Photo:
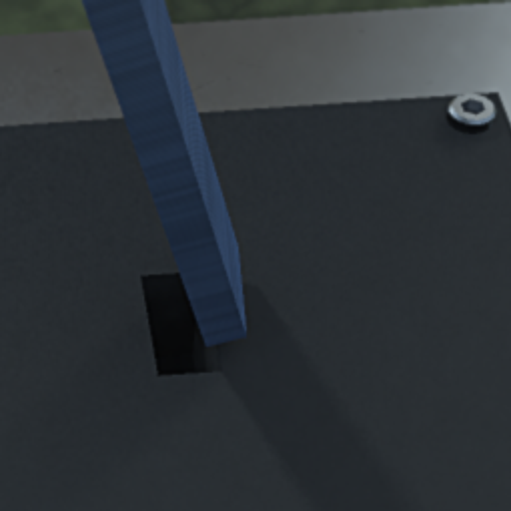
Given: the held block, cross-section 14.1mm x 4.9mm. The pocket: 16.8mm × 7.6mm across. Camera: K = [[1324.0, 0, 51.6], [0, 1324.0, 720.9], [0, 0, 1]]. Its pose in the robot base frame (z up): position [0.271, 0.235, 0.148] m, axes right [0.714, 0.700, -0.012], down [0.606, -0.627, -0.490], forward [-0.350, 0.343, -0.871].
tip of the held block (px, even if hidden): (224, 302)
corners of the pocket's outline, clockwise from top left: (140, 275), (201, 271), (222, 371), (157, 376)
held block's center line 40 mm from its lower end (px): (130, 16)
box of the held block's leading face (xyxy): [209, 261, 239, 343]
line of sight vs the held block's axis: 44°
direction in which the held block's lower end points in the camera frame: [0.33, 0.41, 0.85]
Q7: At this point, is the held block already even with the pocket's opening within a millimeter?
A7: yes
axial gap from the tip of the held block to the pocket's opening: 0.1 cm
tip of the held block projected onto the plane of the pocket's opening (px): (223, 308)
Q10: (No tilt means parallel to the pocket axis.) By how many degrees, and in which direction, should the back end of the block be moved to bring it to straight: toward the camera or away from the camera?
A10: 6°, away from the camera
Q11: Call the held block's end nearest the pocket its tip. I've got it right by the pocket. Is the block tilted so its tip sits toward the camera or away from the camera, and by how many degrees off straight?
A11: Tip away from the camera, 6°
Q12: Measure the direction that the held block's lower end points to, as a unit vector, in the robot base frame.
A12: [0.19, 0.27, -0.94]
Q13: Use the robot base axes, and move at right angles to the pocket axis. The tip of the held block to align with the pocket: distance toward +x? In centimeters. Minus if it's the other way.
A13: -0.2
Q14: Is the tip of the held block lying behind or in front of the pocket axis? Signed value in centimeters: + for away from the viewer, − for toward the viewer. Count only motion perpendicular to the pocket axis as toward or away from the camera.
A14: 0.3
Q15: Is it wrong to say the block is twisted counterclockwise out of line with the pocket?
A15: Yes
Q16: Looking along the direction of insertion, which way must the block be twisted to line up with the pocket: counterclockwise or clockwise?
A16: counterclockwise
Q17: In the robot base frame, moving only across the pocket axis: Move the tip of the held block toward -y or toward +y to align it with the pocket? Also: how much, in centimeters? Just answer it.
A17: -y, 0.5 cm
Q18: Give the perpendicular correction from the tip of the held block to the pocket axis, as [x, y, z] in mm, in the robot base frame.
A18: [-2.2, -5.4, 0.0]
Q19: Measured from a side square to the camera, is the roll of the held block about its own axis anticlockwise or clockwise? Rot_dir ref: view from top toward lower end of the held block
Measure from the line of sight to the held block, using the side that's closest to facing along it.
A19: clockwise
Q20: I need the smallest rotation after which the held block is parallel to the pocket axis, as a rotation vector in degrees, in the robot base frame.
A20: [-16, 11, 0]
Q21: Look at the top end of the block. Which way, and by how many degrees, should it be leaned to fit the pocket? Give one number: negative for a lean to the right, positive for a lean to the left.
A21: -18°
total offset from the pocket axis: 0.6 cm
